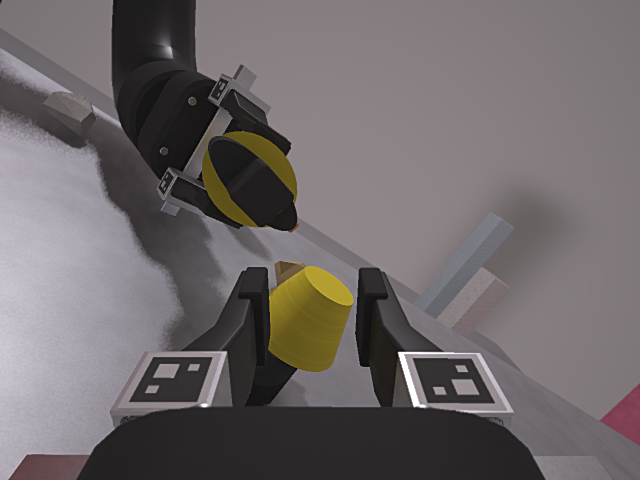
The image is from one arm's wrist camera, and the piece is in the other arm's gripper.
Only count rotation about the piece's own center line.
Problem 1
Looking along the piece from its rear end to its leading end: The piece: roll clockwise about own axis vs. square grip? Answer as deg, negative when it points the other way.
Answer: -16
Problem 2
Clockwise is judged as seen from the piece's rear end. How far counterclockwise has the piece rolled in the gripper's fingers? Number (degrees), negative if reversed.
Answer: 16
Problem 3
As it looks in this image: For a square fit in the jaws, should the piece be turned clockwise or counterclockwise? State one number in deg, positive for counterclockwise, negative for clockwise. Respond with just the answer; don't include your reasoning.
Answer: 16
